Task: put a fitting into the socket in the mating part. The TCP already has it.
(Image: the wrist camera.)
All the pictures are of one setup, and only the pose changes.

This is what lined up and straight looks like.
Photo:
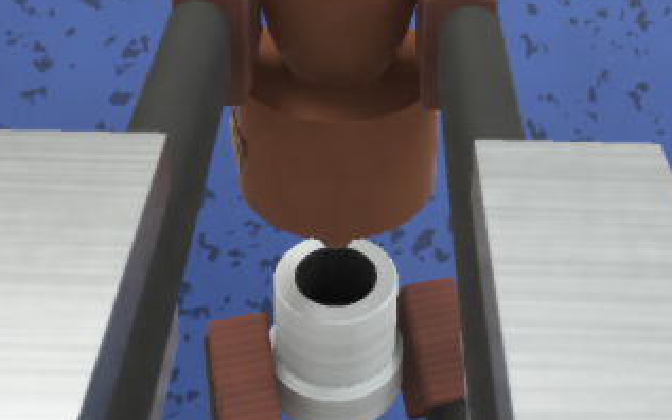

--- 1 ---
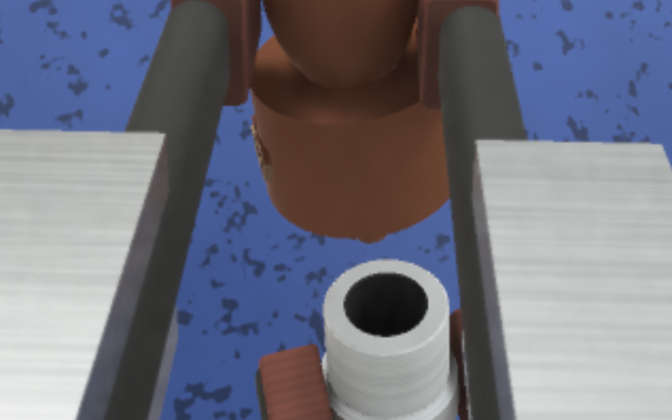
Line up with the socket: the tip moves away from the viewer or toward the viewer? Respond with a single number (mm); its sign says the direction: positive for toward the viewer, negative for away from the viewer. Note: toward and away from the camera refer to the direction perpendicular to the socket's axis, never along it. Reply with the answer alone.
5.6
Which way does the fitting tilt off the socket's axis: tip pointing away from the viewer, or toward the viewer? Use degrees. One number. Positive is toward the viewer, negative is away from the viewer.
-1
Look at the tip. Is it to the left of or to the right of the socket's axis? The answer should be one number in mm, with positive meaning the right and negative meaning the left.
-2.0

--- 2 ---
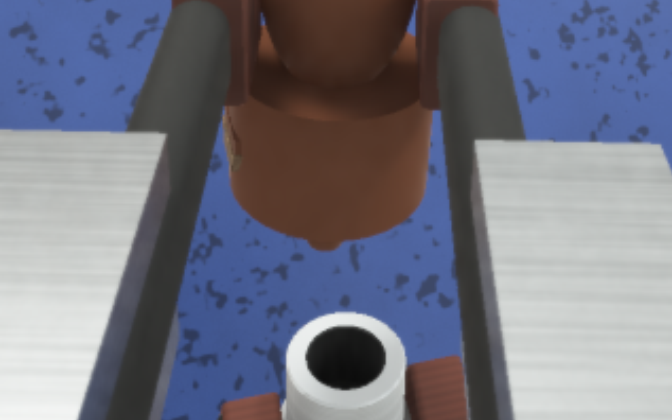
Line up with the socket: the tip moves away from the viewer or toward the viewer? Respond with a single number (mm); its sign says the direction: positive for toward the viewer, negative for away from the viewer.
0.3
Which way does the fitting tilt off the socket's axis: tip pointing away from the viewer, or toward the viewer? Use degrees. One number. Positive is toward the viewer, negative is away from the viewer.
1
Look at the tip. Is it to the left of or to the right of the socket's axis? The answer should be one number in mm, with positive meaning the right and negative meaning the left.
-3.9

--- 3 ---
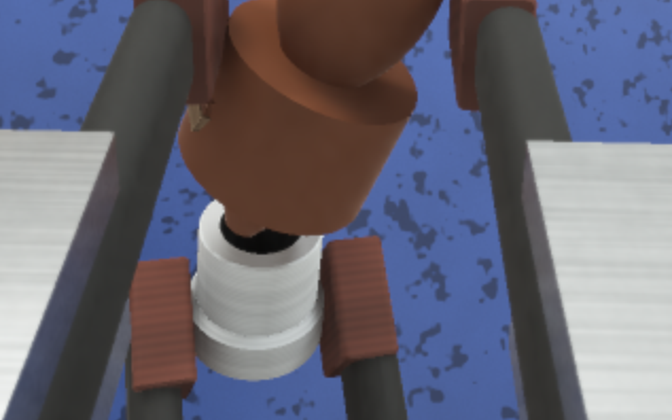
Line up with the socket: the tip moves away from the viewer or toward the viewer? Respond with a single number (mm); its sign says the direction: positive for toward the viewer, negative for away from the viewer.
-4.0
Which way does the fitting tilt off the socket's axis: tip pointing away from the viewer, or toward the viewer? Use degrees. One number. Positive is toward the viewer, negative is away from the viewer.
1
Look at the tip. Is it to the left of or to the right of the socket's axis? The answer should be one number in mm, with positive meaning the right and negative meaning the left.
-3.4

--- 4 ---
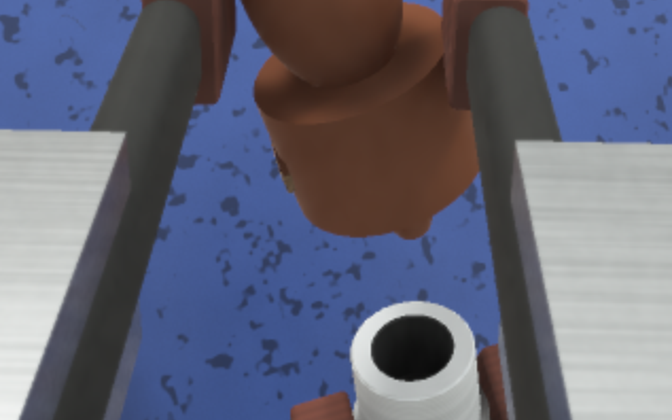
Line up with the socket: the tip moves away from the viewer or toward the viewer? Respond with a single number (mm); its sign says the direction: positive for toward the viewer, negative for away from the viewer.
5.8
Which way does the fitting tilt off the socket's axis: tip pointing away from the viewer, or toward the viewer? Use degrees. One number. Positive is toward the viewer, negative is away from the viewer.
1
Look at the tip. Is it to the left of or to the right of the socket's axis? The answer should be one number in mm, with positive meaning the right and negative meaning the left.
2.8

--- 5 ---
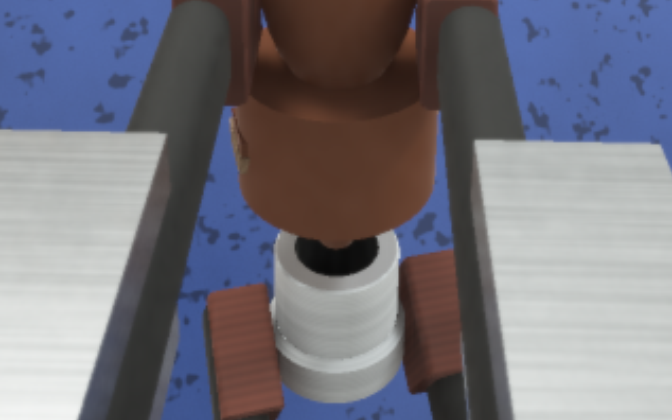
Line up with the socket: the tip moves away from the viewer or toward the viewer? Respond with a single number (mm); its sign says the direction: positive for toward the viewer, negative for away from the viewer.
0.0
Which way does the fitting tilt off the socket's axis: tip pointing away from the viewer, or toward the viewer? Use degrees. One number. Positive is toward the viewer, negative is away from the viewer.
0
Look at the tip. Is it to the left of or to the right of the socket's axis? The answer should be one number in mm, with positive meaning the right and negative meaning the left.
-0.1

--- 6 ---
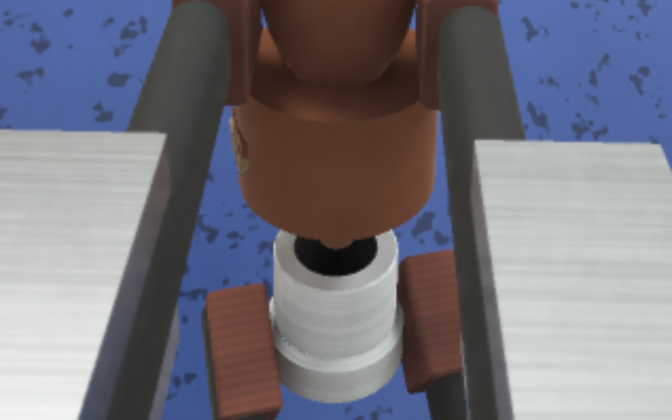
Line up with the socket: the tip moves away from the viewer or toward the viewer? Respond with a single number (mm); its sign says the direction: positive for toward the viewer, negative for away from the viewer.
-0.1
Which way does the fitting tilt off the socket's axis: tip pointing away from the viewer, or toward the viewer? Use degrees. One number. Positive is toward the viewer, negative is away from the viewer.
0
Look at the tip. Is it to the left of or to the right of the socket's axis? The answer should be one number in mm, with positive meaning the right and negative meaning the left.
0.1

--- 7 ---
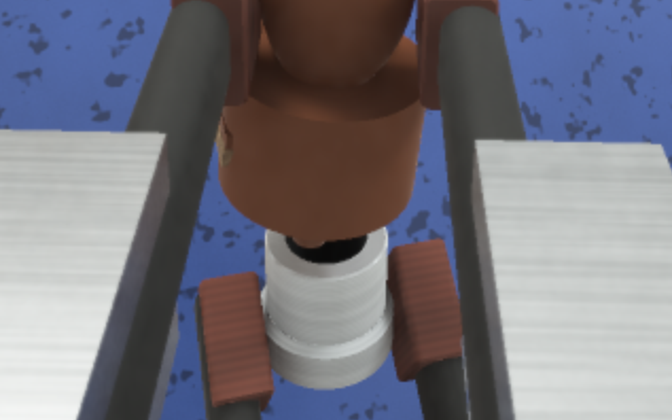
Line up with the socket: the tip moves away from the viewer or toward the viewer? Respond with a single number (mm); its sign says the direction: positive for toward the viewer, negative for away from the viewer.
-3.4
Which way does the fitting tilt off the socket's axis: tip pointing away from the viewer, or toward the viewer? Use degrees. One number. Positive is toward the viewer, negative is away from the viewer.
0
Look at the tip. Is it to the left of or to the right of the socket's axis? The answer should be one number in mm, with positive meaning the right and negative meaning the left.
-2.9
